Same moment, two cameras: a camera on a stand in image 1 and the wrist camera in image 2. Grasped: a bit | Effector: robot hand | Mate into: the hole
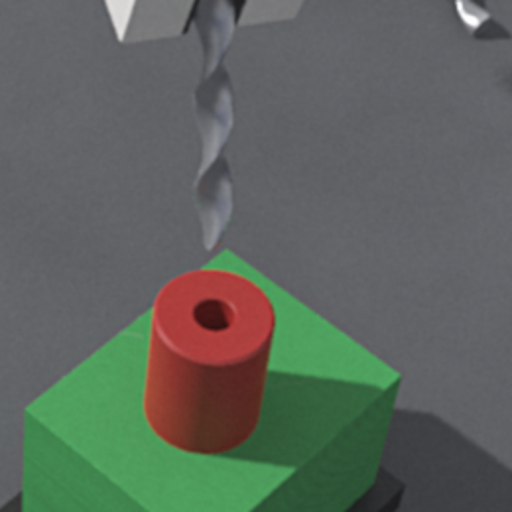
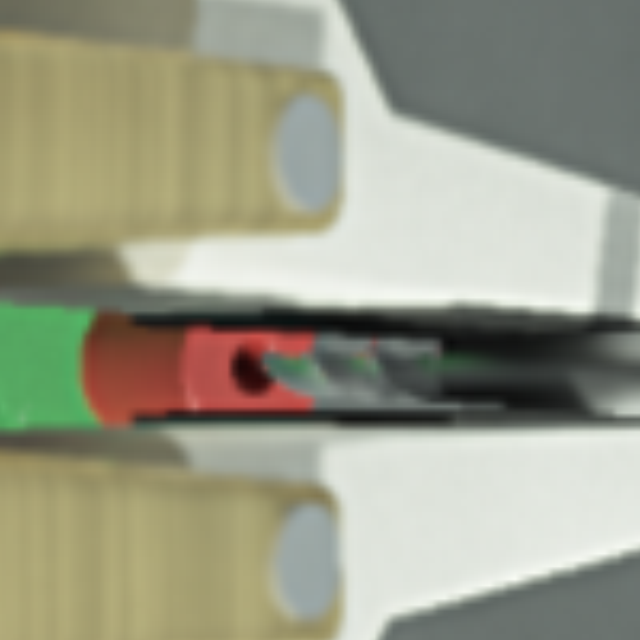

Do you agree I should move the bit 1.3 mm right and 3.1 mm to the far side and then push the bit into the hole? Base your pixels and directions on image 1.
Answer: Not yet. That move goes the wrong way. Swing the bit's rear end 6° right and 14° to the near side, pivoting on its leading end. Shift the bit 1.3 mm right and 3.1 mm to the near side. Then push it straight in.

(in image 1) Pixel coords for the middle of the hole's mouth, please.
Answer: [214, 314]

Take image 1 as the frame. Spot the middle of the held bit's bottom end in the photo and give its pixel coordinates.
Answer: [212, 238]

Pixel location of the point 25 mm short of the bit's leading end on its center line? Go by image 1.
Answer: [213, 37]

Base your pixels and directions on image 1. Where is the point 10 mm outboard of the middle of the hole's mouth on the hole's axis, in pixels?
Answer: [222, 255]

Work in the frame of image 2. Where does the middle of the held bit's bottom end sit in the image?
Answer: [285, 367]

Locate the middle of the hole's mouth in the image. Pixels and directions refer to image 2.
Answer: [255, 367]

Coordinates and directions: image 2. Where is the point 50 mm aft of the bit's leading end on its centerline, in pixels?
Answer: [611, 373]

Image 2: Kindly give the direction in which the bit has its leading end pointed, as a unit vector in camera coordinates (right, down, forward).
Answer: [-0.48, -0.02, 0.88]

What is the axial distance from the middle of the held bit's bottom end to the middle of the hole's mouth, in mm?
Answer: 9.0 mm

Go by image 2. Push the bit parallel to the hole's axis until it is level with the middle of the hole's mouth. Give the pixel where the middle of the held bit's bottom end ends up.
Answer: [221, 365]

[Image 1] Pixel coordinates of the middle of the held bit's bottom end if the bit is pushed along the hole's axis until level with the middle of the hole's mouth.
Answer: [205, 291]
